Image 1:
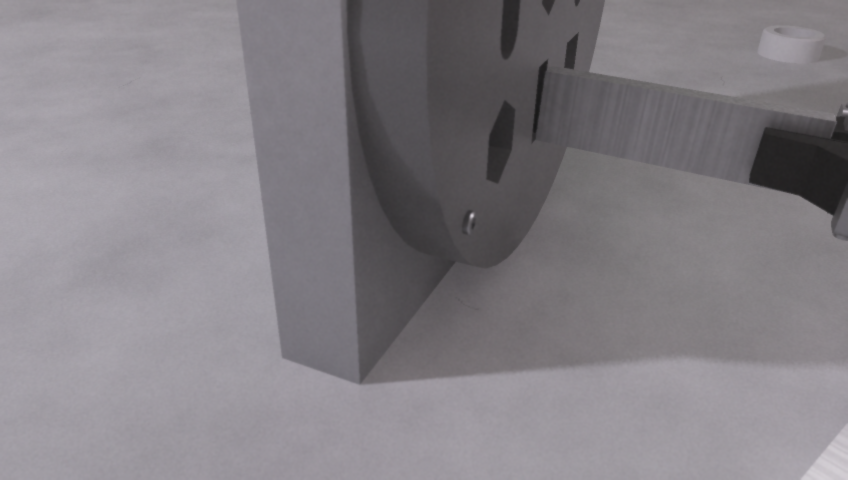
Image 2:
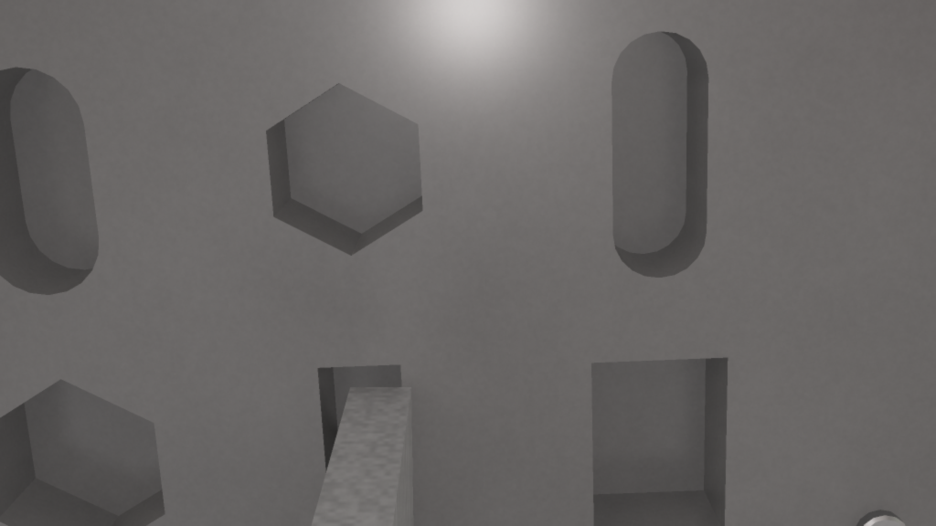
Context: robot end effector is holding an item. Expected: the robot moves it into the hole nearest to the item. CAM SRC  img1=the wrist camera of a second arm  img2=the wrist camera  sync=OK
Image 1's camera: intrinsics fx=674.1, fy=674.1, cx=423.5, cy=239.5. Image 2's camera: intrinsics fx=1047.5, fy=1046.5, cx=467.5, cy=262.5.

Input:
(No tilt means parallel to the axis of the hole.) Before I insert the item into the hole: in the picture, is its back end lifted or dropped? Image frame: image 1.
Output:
Dropped
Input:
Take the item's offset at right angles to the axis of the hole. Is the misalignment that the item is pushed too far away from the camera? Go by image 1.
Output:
Yes
